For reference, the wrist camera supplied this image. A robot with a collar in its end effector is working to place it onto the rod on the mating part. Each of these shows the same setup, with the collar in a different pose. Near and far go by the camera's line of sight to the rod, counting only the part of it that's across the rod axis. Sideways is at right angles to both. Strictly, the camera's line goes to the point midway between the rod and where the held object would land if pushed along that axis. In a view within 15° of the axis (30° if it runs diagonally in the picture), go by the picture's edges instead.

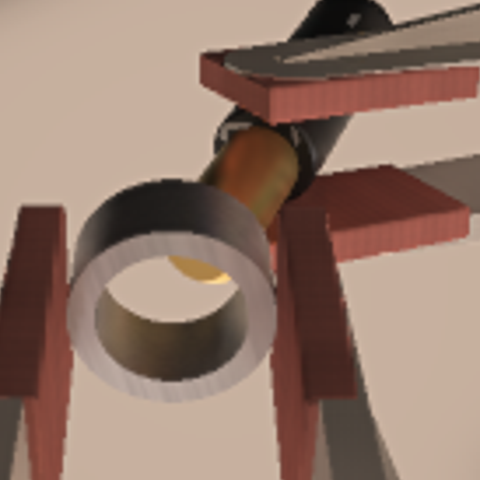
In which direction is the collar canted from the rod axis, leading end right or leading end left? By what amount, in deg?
left, 19 degrees
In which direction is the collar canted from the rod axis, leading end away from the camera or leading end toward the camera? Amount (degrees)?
away, 11 degrees
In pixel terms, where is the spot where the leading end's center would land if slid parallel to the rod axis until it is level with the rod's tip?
(201, 222)

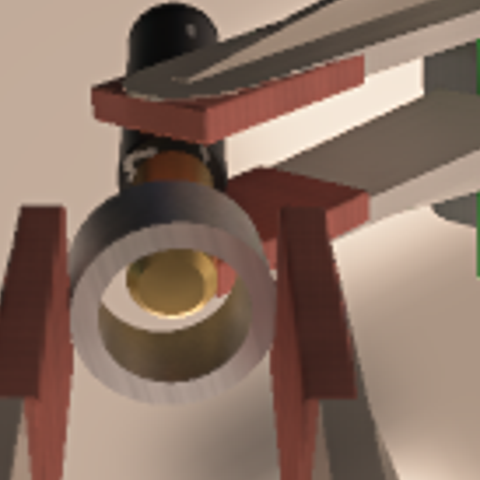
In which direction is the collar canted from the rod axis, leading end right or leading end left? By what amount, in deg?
left, 6 degrees
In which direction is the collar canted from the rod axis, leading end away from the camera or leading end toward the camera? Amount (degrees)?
away, 6 degrees
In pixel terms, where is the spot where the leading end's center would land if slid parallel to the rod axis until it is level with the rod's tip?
(165, 252)

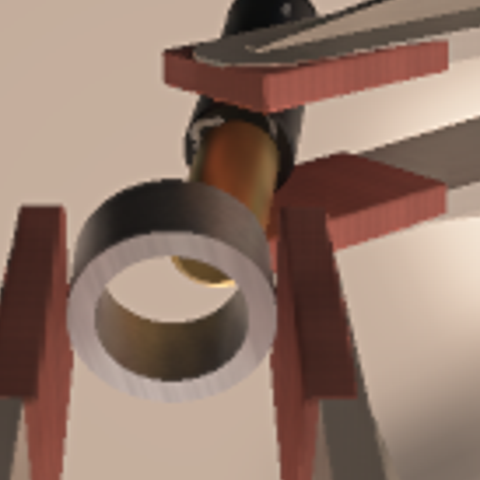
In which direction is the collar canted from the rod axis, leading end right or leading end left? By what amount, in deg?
left, 9 degrees
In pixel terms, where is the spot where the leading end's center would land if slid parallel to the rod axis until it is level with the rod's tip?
(175, 252)
